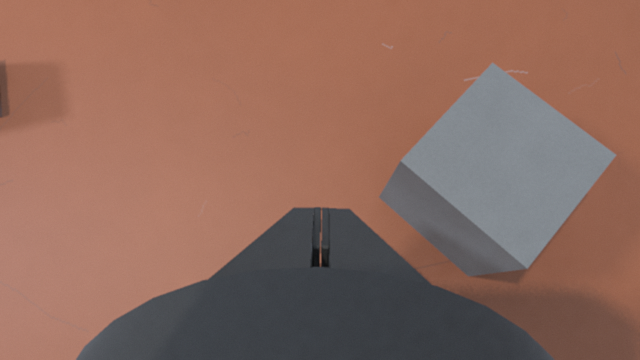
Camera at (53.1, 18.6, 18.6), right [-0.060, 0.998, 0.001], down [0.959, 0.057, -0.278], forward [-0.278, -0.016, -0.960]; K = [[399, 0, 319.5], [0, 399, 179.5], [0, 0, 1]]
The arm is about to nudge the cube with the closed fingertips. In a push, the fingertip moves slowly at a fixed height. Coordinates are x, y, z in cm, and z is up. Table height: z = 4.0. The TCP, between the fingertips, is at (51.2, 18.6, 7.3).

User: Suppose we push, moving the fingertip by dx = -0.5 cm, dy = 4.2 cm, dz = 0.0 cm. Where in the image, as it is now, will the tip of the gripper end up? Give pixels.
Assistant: (469, 214)

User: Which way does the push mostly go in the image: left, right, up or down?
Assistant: right

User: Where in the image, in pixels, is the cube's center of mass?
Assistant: (479, 179)

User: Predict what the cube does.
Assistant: It slides, and turns counterclockwise by about 20° (seen from above).
